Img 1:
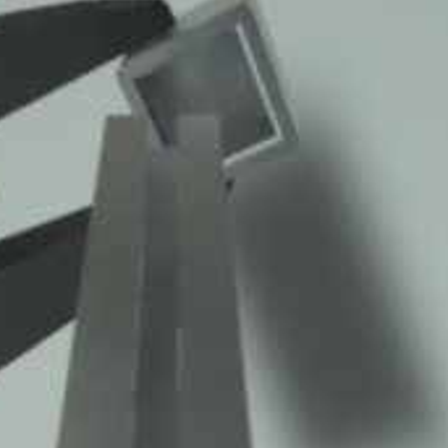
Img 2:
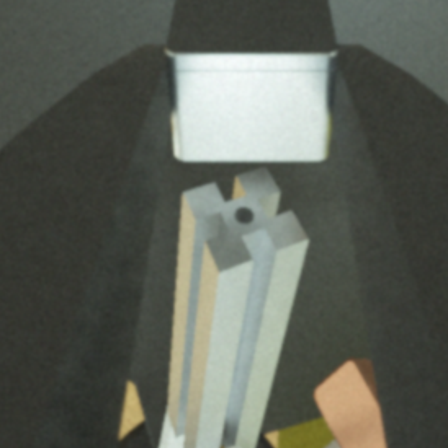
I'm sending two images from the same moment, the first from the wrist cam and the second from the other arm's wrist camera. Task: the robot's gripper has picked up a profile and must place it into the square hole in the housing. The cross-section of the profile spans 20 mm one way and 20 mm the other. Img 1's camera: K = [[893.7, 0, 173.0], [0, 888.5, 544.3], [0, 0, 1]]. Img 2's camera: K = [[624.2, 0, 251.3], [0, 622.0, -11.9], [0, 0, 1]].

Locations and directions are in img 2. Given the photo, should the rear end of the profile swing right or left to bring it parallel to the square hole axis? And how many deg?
Right, 6.0°
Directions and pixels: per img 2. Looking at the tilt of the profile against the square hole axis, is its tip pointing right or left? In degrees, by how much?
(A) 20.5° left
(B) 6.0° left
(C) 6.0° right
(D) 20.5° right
C
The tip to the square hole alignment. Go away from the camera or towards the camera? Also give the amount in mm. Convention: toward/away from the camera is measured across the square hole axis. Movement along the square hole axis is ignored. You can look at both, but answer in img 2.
Away, 8.8 mm
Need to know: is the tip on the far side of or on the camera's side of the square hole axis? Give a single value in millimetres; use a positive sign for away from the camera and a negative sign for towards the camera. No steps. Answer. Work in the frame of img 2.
-8.8
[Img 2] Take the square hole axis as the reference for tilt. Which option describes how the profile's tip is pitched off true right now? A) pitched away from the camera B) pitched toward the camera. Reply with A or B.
B
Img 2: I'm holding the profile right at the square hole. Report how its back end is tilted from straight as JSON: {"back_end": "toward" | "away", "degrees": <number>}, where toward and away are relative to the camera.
{"back_end": "away", "degrees": 2.2}
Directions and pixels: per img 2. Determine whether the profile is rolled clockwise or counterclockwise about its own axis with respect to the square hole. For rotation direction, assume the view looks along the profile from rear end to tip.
Clockwise
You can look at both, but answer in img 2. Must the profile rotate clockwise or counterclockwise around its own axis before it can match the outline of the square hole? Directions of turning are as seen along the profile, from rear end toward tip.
Counterclockwise
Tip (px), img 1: x=162, y=171
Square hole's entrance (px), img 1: x=208, y=108
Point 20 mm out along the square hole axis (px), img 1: x=203, y=138
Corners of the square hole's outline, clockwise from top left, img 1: x=138, y=80, x=236, y=29, x=277, y=136, x=183, y=179
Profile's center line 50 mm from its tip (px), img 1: x=159, y=310
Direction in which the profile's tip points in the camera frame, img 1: [0.00, -0.70, 0.71]
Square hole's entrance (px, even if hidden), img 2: x=251, y=106
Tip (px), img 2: x=244, y=215
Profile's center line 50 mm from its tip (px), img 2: x=224, y=337
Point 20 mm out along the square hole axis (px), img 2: x=251, y=174
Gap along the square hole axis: 22.4 mm
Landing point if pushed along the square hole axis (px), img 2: x=243, y=138
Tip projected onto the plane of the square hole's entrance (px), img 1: x=172, y=135
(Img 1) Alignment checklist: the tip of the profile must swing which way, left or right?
right
